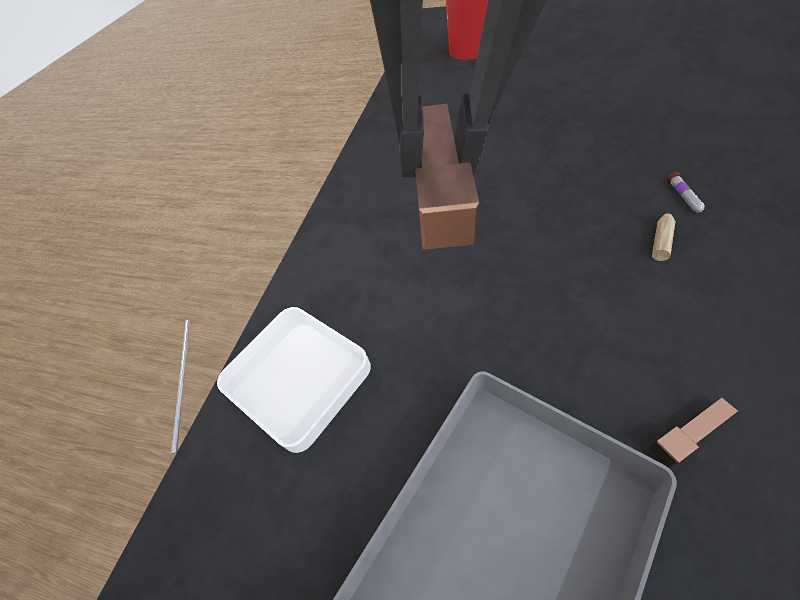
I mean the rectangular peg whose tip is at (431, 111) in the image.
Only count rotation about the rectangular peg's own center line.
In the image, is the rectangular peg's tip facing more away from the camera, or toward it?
away
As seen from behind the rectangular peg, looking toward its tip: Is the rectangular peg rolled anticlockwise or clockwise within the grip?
anticlockwise
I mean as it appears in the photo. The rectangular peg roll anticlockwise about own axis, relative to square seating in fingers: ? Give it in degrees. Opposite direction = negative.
5
